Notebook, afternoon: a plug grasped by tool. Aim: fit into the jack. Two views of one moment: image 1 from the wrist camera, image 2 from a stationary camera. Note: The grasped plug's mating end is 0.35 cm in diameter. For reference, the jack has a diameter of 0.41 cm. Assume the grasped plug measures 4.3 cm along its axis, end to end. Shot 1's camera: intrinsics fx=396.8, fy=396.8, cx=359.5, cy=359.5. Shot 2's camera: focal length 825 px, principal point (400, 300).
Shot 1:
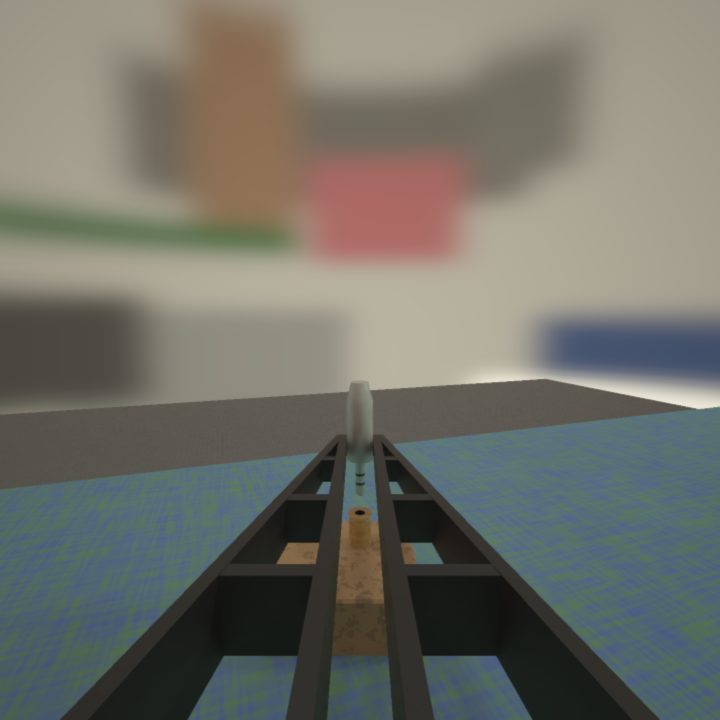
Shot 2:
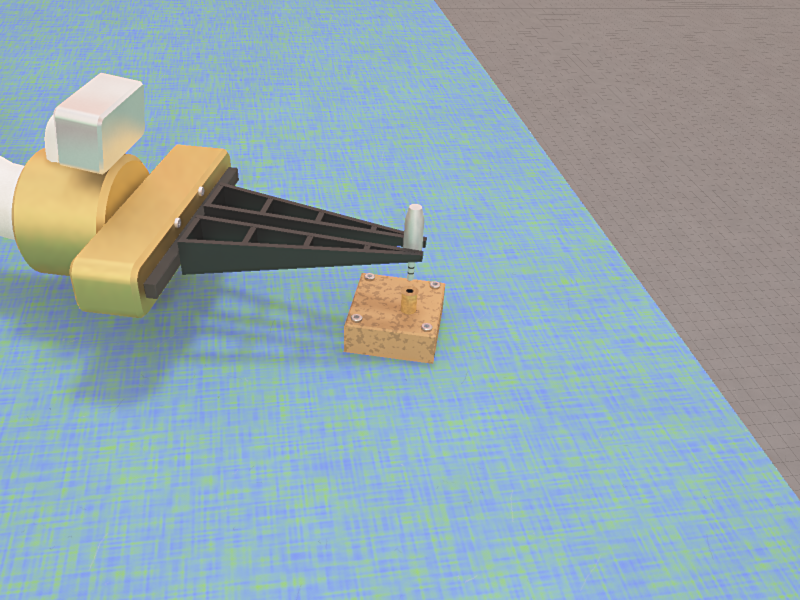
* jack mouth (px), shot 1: (359, 512)
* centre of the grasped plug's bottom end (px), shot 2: (410, 279)
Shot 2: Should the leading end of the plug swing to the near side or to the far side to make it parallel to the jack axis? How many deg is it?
far side, 0.4°
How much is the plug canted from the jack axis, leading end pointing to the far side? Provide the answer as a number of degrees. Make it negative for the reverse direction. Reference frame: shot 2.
-0.4
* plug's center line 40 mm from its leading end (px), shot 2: (415, 212)
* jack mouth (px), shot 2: (409, 291)
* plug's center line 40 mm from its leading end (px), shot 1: (359, 390)
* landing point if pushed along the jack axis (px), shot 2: (409, 291)
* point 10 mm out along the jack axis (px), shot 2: (410, 275)
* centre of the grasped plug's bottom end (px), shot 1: (360, 494)
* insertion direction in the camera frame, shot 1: [0.00, 0.99, 0.11]
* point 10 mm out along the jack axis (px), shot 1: (359, 487)
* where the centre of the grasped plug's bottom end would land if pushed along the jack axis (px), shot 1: (360, 513)
